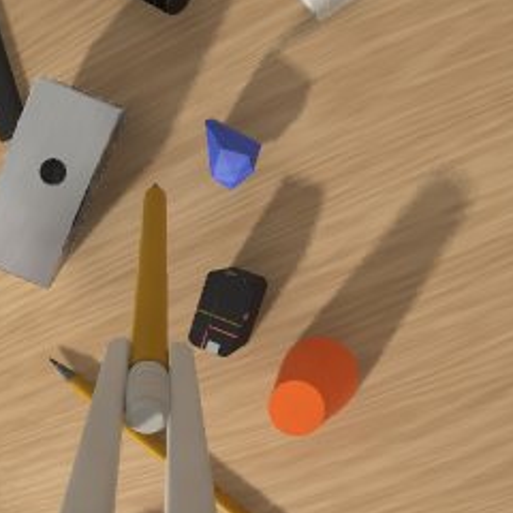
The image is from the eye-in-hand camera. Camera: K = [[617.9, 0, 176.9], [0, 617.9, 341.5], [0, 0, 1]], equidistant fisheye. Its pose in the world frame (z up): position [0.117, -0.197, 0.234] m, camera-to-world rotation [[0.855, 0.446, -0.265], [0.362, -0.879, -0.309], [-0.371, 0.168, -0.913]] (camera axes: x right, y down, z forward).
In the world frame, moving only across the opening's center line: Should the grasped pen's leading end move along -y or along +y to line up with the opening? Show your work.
Move right ≈ -37.3 mm, along [0.85, 0.36, -0.39]
Move toward the bottom of the picture ≈ -4.4 mm, along [0.32, -0.93, -0.17]
y: -37.3 × 0.36 + -4.4 × -0.93 = -9.3 mm
Answer: -y

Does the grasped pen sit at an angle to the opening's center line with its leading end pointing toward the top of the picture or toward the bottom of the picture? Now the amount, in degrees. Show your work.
Leading end at [155, 183]
50 mm back along its center line: [153, 236]
If it were straight, that would be at [152, 204]
The difference has a component of 32.1 px toward the bottom of the picture
At about 3.6 px/mm, that's 32.1 / 3.6 = 8.9 mm
Its back end leans asin(8.9 / 50) = 10° that way, so its leading end points toward the top of the picture
Answer: 10° up

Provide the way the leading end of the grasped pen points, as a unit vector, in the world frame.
[-0.48, 0.19, -0.86]

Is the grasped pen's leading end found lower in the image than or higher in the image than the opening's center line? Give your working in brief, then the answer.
Leading end at [155, 183], opening at [53, 171]
Gap along the axis ≈ 7.3 mm
Pushed straight in, it lands at [155, 181]
Its miss has a component of 11.9 px toward the bottom of the picture
Scale that way ≈ 2.73 px/mm
Offset = 11.9 / 2.73 = 4.4 mm
Answer: lower

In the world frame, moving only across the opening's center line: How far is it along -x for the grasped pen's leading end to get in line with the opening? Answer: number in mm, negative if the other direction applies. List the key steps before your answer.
Move right ≈ -37.3 mm, along [0.85, 0.36, -0.39]
Move toward the bottom of the picture ≈ -4.4 mm, along [0.32, -0.93, -0.17]
x: -37.3 × 0.85 + -4.4 × 0.32 = -33.1 mm
Answer: +33.1

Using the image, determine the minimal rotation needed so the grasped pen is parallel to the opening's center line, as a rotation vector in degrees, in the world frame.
[-9, -4, 4]

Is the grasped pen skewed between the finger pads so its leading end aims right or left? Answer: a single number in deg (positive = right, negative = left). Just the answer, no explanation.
-1

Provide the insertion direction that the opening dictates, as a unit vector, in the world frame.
[-0.42, 0.02, -0.91]

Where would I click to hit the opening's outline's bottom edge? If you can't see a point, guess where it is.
[53, 185]

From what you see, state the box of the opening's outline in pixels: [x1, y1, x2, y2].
[39, 158, 66, 185]

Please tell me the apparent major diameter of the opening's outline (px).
27

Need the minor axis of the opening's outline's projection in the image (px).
27

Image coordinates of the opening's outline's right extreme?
[66, 171]

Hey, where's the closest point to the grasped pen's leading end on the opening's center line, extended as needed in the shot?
[49, 173]
